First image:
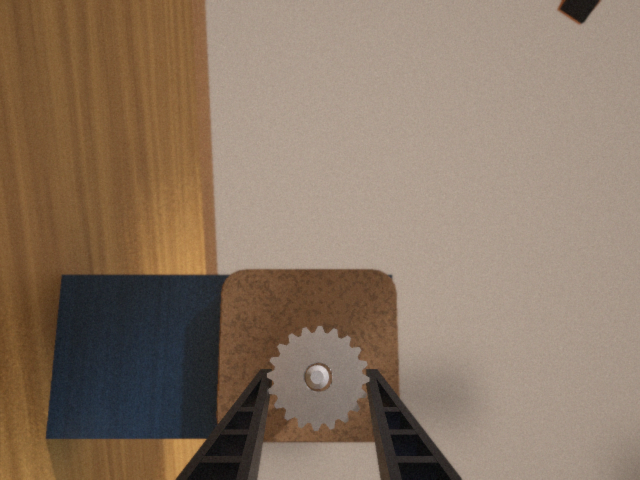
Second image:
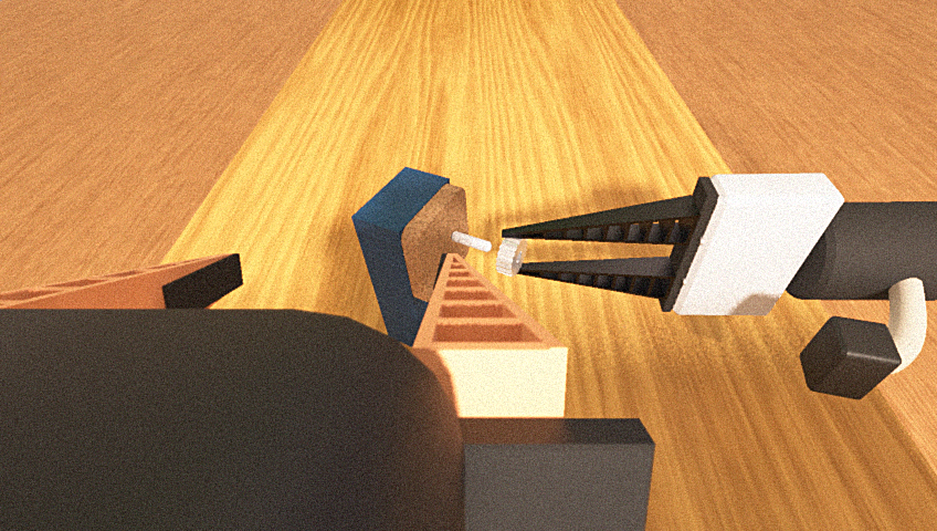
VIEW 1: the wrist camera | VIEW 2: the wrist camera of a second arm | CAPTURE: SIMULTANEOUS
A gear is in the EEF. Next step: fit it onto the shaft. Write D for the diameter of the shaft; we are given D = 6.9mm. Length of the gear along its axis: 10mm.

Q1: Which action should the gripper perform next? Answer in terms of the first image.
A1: It's lined up and straight, so push it straight on.
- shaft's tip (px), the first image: (317, 377)
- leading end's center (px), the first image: (318, 377)
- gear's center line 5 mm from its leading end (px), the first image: (318, 377)
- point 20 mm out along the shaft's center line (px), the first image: (316, 377)
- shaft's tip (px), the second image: (490, 247)
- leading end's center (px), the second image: (504, 252)
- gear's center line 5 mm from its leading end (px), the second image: (512, 254)
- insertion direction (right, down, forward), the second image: [-0.88, -0.31, 0.37]
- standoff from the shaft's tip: 10.2 mm
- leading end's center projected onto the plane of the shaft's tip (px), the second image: (490, 247)
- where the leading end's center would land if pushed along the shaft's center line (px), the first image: (318, 377)
